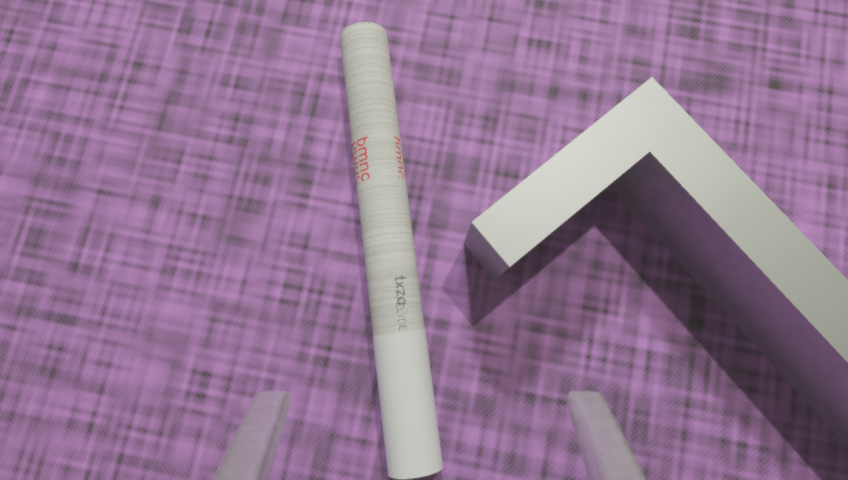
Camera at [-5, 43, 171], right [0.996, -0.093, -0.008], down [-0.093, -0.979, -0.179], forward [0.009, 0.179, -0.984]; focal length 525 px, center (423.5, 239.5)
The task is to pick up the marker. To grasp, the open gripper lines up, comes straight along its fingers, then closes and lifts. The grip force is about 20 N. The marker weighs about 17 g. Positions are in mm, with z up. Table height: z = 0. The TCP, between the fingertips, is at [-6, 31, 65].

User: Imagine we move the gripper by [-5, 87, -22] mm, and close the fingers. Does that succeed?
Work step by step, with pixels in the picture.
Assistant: Open fingertips: [276, 52] and [479, 51]
Their height above the table: 42 mm
Way in: clear.
Between the pads: nothing. They close 32 mm short of it.
Answer: No

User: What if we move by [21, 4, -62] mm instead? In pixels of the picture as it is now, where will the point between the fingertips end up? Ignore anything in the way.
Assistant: [493, 356]
